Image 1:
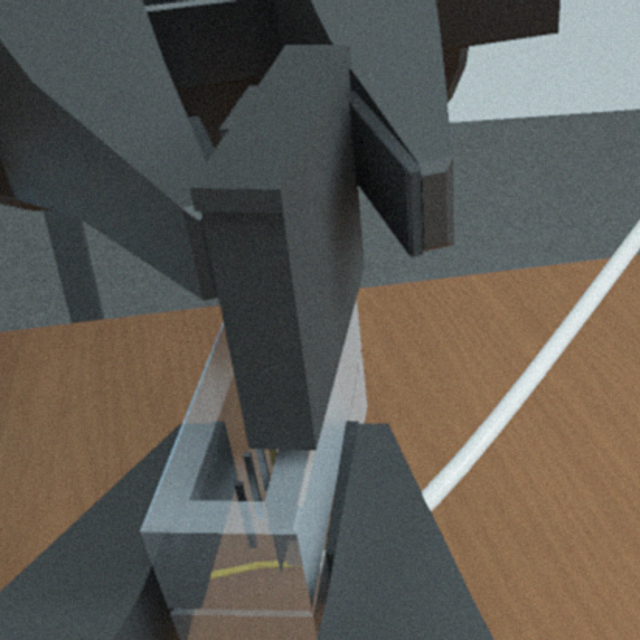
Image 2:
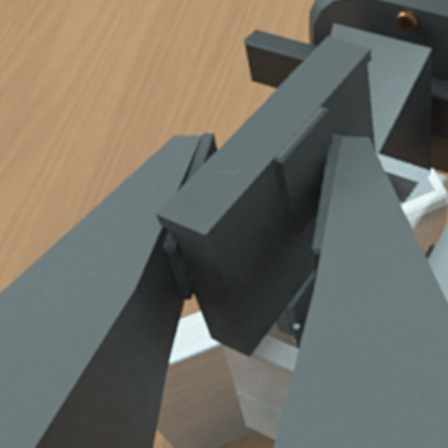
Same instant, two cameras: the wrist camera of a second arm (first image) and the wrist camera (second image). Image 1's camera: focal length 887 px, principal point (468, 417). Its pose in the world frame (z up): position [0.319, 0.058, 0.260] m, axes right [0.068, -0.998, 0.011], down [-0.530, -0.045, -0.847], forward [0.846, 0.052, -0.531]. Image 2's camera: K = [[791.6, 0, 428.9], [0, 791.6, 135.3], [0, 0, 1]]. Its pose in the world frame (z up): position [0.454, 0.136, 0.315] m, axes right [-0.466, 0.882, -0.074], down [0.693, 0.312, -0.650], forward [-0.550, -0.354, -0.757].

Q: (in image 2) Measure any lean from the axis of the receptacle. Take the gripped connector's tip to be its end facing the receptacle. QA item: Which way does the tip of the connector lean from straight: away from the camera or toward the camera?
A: The tip leans 2.3° away from the camera.

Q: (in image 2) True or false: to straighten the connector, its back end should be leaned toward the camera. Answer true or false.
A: false

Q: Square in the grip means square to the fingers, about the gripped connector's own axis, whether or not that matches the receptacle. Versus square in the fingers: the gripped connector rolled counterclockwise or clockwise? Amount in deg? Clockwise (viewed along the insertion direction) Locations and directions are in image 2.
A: Clockwise, 25.6 degrees

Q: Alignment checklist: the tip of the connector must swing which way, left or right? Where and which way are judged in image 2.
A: left

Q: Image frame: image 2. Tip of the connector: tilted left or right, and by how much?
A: Right by 1.7°

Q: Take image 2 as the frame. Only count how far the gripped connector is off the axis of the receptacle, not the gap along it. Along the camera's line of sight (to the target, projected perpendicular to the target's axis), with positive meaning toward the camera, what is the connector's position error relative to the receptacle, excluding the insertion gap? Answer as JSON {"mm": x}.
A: {"mm": 0.6}

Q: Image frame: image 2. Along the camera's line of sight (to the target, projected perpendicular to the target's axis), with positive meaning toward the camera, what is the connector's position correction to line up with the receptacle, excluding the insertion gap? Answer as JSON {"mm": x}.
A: {"mm": -0.6}
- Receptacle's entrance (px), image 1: (264, 379)
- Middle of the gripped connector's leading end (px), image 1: (315, 347)
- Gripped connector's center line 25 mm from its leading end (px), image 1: (287, 133)
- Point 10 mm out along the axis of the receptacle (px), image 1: (249, 304)
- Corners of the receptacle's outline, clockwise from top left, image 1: (264, 287), (321, 287), (264, 501), (188, 500)
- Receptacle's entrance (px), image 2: (346, 250)
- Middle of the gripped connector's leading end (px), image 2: (302, 255)
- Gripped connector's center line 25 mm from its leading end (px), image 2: (278, 138)
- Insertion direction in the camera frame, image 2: [0.00, 0.75, 0.66]
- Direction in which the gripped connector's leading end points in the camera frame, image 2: [0.02, 0.72, 0.69]
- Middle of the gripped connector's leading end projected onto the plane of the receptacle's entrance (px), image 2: (302, 259)
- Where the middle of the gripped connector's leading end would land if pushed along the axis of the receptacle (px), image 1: (316, 354)

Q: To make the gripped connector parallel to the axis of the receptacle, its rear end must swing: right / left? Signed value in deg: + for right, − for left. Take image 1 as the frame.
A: -0.7

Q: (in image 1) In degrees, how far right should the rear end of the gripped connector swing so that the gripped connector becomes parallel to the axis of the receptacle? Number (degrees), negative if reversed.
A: -0.7
